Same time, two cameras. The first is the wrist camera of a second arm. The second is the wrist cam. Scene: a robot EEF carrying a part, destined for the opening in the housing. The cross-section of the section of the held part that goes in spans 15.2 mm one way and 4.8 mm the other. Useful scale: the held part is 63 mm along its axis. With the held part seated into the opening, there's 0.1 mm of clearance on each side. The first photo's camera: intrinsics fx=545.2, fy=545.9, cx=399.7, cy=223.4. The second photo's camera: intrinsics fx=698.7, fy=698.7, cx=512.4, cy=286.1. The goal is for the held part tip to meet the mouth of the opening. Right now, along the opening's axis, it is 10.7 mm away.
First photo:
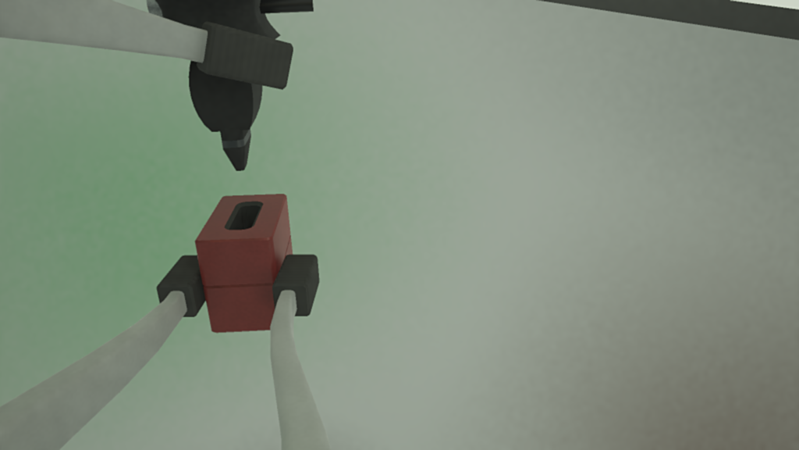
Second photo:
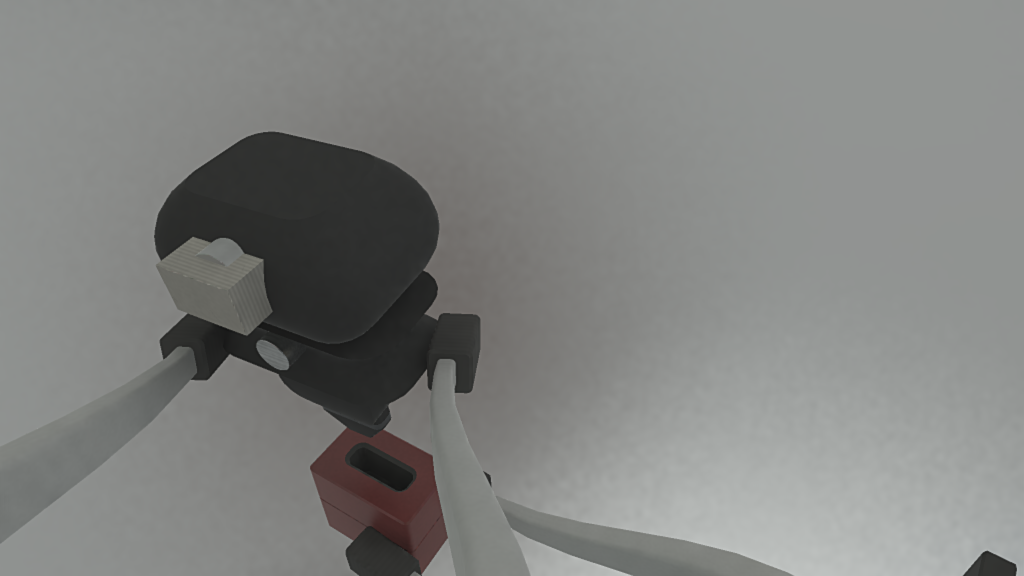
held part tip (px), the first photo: (241, 167)
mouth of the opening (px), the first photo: (244, 214)
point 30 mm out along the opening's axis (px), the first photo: (226, 86)
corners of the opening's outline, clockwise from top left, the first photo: (240, 202), (260, 202), (249, 228), (226, 228)
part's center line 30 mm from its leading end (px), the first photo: (221, 31)
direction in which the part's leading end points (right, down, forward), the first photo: [0.04, 0.93, 0.37]
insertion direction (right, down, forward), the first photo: [0.01, 0.91, 0.41]
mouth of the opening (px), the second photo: (380, 466)
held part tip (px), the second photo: (362, 430)
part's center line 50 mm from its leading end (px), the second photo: (302, 240)
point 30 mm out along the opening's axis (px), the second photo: (360, 375)
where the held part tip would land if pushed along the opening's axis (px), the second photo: (369, 460)
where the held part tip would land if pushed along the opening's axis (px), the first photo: (247, 209)
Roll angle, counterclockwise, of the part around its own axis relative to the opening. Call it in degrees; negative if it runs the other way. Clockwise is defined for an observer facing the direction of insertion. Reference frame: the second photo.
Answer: +4
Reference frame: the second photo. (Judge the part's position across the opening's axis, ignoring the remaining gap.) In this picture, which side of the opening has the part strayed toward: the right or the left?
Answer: It has strayed toward the left.
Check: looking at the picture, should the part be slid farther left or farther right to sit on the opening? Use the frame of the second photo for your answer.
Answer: Farther right
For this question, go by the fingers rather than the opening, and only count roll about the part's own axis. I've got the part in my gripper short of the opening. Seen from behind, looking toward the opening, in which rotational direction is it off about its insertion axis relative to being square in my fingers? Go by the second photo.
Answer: Clockwise
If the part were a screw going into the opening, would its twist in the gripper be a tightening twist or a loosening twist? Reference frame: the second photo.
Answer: It would be a tightening twist of 23 degrees.
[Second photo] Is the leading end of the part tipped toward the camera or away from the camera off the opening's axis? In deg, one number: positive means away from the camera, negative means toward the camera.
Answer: -1
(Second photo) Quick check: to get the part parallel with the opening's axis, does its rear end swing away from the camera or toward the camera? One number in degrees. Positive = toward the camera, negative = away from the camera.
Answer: +1
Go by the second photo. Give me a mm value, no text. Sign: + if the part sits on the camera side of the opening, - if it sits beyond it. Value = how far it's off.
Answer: -2.4
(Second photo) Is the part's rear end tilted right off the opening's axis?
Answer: no
